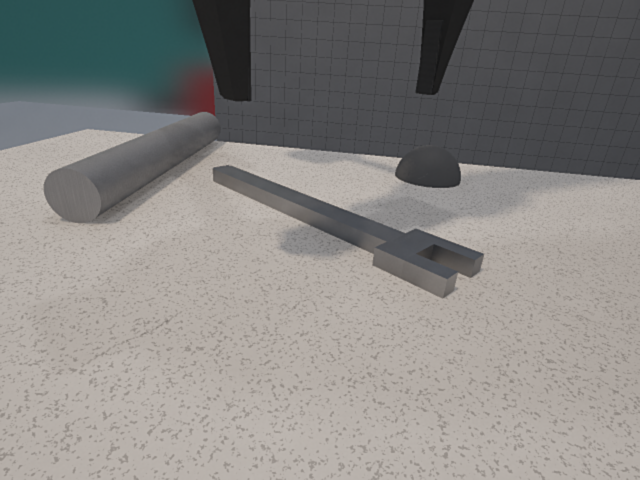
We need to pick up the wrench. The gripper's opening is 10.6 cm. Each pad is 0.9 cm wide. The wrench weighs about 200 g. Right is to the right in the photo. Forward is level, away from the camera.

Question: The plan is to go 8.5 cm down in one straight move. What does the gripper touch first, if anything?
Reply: The table
